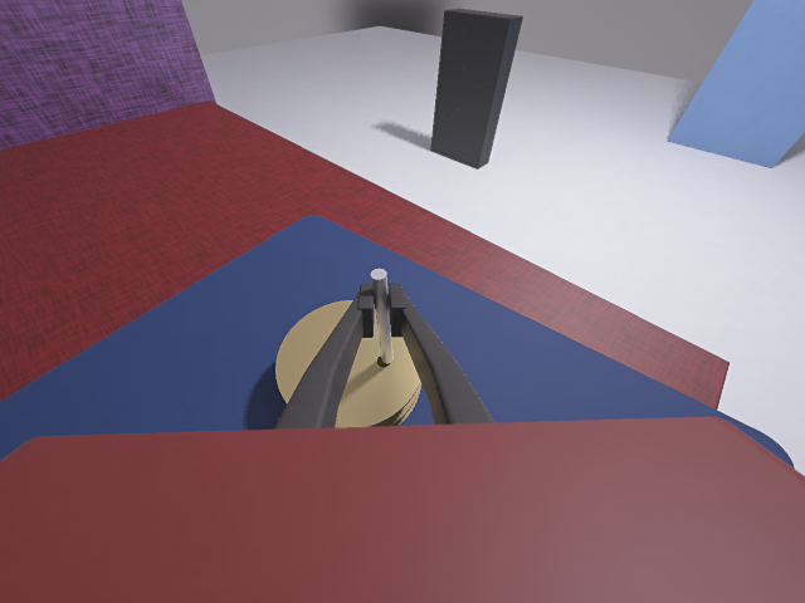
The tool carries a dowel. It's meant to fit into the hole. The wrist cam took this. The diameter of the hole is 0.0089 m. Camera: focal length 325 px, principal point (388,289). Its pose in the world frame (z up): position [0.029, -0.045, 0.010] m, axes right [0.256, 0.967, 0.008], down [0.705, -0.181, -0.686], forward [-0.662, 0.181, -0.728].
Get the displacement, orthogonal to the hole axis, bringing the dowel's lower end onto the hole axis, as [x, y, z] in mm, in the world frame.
[0.8, -3.0, 0.0]

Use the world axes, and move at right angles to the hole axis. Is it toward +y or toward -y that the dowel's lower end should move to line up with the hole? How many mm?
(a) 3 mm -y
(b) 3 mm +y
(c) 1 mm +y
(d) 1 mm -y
a

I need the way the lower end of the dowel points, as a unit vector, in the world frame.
[0.02, 0.06, -1.00]

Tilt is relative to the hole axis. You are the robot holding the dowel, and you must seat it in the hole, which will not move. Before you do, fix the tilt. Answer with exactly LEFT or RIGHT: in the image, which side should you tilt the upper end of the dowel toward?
RIGHT

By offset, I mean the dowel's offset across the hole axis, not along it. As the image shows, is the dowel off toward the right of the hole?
Yes

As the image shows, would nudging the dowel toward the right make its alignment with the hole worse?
Yes

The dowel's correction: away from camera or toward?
Toward the camera.

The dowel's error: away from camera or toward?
Away from the camera.
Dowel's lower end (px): (387,358)
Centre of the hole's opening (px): (383,361)
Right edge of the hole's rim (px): (390,361)
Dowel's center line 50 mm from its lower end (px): (382,309)
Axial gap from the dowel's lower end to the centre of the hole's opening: 1 mm
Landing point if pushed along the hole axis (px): (387,359)
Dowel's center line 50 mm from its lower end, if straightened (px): (387,309)
